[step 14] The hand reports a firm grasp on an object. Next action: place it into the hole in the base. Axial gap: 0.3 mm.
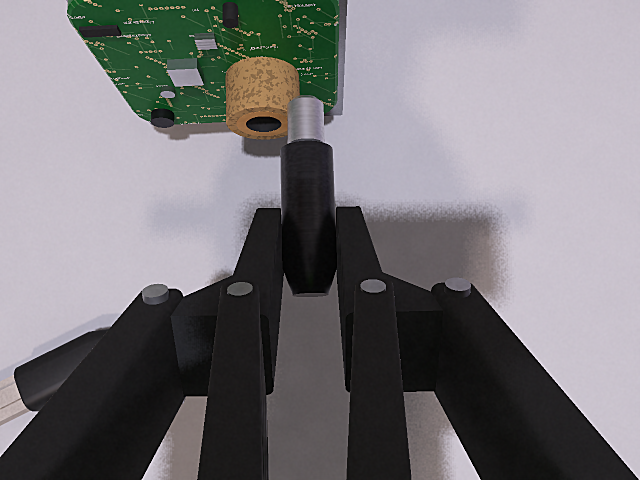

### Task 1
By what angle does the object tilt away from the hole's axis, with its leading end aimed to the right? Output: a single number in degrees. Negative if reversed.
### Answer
1
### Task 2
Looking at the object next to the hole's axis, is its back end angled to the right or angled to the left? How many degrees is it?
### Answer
1 deg left
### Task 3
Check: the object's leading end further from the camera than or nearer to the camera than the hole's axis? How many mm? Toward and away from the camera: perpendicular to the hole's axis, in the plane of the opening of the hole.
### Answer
13.9 mm nearer
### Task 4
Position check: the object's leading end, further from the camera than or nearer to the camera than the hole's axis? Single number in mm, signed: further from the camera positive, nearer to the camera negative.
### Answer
-13.9
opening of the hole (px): (263, 124)
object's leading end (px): (305, 100)
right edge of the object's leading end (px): (317, 100)
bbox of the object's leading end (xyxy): [292, 94, 317, 106]
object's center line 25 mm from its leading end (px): (307, 191)
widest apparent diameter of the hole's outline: 36 px
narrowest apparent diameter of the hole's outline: 16 px
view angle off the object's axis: 64 deg
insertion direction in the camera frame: [-0.05, -0.97, 0.25]
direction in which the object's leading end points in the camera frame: [-0.03, -0.98, 0.21]
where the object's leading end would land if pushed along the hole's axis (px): (305, 99)
